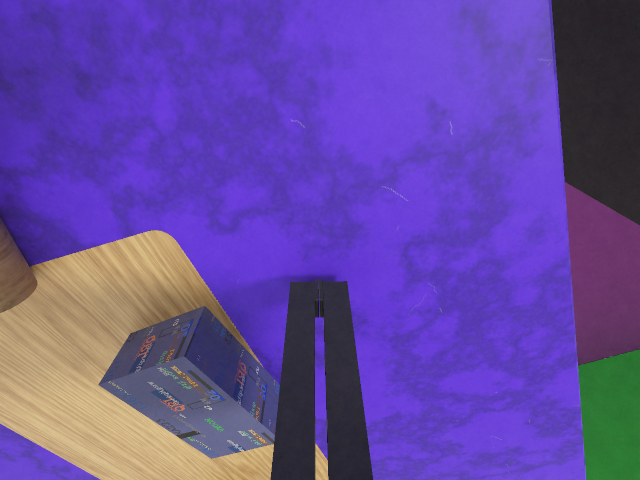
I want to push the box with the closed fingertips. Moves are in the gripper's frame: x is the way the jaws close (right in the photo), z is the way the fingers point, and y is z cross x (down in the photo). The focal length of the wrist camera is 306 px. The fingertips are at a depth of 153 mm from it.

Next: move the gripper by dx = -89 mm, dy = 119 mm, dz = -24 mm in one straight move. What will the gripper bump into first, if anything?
The box

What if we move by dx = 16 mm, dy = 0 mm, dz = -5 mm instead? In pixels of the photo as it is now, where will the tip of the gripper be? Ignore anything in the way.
(351, 294)
